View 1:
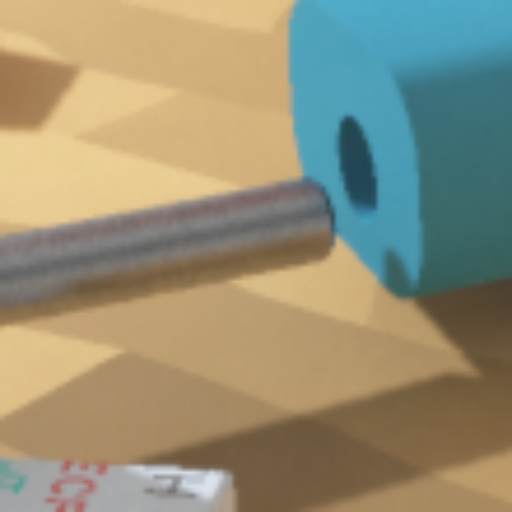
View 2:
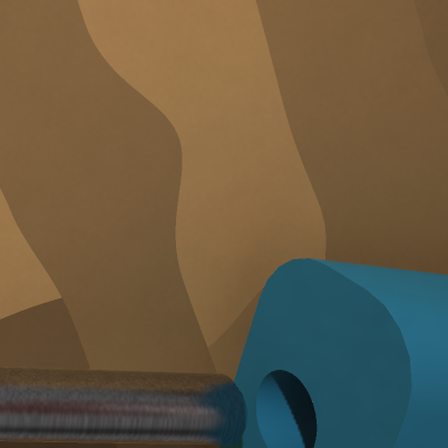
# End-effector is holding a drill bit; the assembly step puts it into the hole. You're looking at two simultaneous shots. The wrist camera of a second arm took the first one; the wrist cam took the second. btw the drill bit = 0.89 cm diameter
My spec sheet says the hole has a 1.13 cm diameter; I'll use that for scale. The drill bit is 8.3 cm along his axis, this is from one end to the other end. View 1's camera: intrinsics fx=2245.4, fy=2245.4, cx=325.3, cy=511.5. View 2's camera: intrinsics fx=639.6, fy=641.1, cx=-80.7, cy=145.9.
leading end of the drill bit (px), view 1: (322, 217)
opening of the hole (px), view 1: (357, 169)
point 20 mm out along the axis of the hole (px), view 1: (173, 205)
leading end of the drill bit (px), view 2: (230, 408)
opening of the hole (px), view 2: (284, 415)
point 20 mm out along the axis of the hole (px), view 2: (138, 403)
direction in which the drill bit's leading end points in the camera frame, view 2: [0.99, 0.08, 0.13]
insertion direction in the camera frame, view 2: [0.98, 0.13, 0.12]
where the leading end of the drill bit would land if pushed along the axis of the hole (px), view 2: (263, 411)
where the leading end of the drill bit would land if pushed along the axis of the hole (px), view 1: (365, 208)
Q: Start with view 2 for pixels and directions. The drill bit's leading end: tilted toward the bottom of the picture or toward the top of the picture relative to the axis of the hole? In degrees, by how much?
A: up, 3 degrees
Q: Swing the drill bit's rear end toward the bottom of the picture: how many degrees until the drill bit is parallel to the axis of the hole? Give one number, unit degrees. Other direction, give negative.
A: -3
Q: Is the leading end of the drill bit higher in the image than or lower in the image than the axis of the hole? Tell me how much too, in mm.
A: higher, 0.3 mm
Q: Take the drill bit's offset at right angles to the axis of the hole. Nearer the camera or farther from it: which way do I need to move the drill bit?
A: Nearer the camera.
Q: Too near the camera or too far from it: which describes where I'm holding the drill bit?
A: Too far from it.
